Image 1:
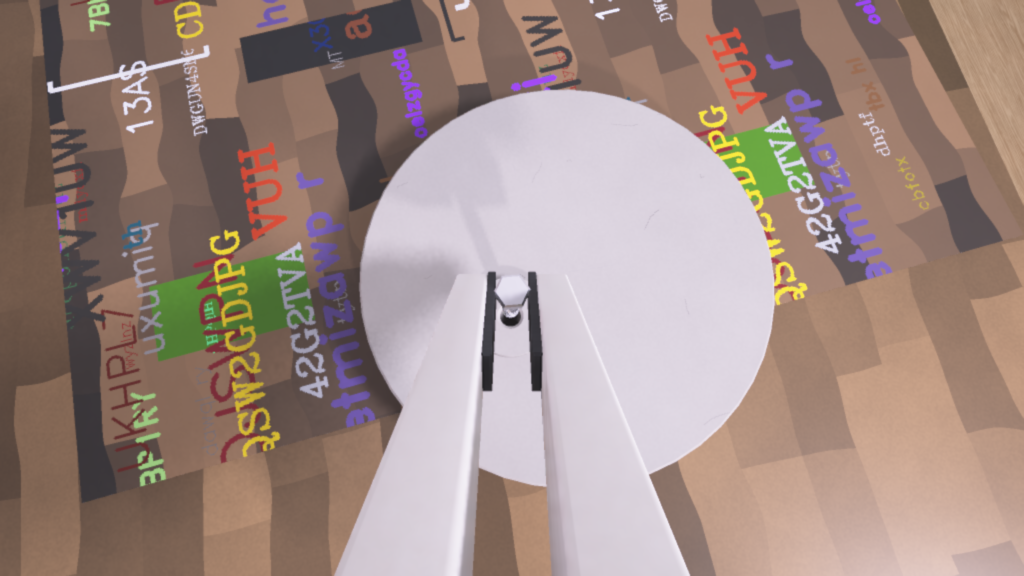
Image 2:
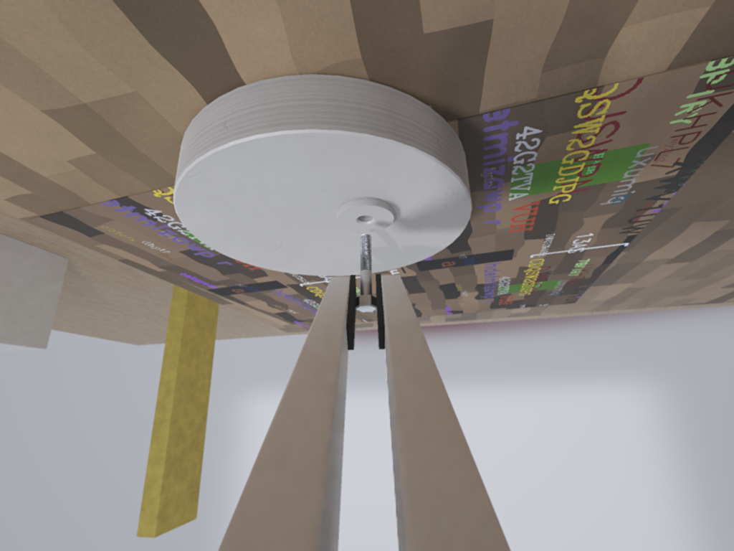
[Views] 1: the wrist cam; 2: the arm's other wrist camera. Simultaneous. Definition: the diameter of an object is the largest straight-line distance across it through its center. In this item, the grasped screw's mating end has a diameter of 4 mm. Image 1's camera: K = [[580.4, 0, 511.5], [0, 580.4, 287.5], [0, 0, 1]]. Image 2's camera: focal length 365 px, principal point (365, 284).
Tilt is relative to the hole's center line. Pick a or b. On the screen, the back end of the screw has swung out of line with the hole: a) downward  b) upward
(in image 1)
a

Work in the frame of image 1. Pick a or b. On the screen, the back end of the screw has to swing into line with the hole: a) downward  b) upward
b
